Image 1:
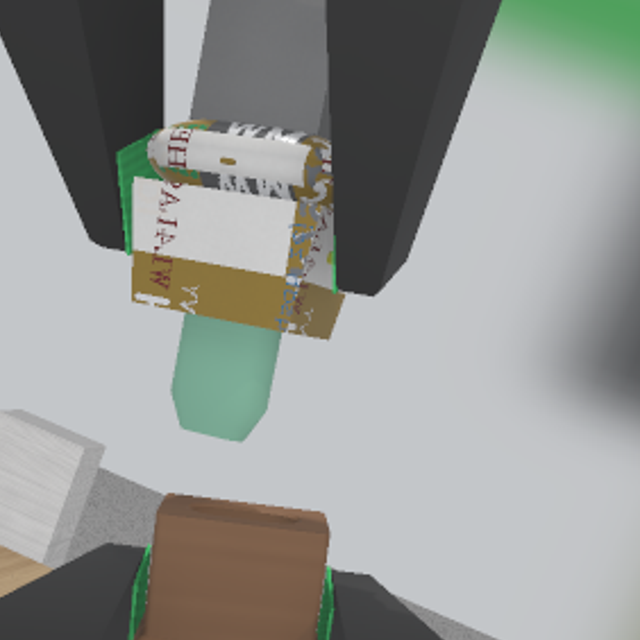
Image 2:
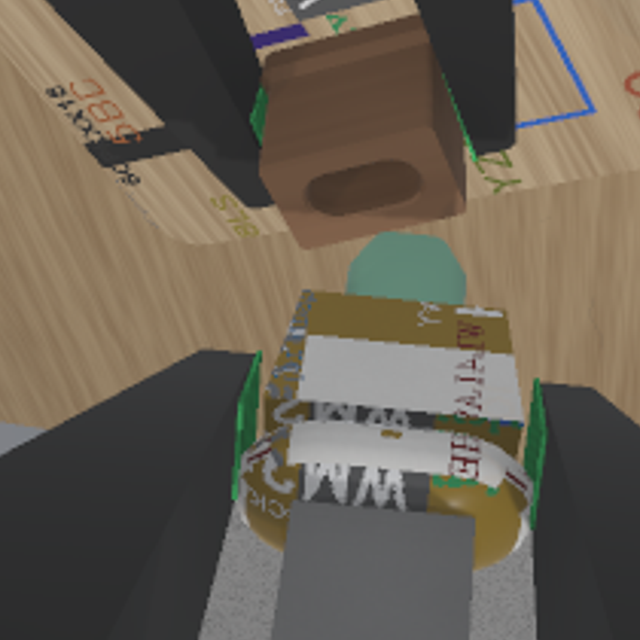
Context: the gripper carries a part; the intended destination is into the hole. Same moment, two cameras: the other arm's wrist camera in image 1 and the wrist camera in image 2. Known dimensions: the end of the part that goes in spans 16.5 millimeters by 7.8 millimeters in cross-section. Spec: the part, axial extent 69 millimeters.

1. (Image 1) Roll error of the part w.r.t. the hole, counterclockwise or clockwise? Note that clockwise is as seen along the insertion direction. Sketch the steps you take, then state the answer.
Across its tip, its midline runs from (182, 426) to (242, 441)
Matched to the hole, that would run from (178, 427) to (245, 440)
So it's rolled about 23° clockwise
=> clockwise
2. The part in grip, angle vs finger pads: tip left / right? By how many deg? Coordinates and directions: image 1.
0 deg
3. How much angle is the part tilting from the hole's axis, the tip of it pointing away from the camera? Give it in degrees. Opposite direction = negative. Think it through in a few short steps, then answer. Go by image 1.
Tip at (211, 434)
50 mm back along its center line: (271, 119)
If it were straight, that would be at (250, 115)
The difference has a component of 0.2 px away from the camera
At about 1.23 px/mm, that's 0.2 / 1.23 = 0.2 mm
Its rear end leans asin(0.2 / 50) = 0° that way
=> 0
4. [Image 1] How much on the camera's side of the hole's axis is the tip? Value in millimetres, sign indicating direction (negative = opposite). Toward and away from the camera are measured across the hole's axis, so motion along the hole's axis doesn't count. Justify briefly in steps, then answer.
Image 1: tip at (211, 434), hole at (244, 512)
Image 2: tip at (410, 246), hole at (363, 190)
Let g be the gap along the axis, d the offset away from image 1's camera, and s the offset to the right in image 1
s ≈ -6.8 mm
In image 1 it looks 11.9 mm out along the axis: 0.98 g + 0.19 d = 11.9
In image 2 it looks 7.5 mm out along the axis: 0.69 g + 0.67 d + 0.29 s = 7.5
Solving: g = 11.7 mm, d = 2.0 mm
=> -2.0
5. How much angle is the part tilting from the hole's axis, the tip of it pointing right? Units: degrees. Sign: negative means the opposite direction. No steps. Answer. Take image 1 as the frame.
-4
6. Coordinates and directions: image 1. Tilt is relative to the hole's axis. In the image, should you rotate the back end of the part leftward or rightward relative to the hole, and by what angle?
Leftward, 4°
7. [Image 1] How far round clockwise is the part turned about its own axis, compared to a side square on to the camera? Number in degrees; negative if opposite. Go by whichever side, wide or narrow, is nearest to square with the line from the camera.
24
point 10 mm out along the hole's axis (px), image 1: (252, 452)
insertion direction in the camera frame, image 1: [-0.13, 0.98, 0.15]
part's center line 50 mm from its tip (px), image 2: (378, 558)
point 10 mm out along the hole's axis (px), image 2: (361, 238)
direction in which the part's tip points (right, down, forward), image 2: [0.06, -0.73, 0.68]
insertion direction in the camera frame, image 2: [0.00, -0.71, 0.70]
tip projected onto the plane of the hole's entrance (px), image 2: (411, 189)
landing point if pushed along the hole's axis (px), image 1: (203, 505)
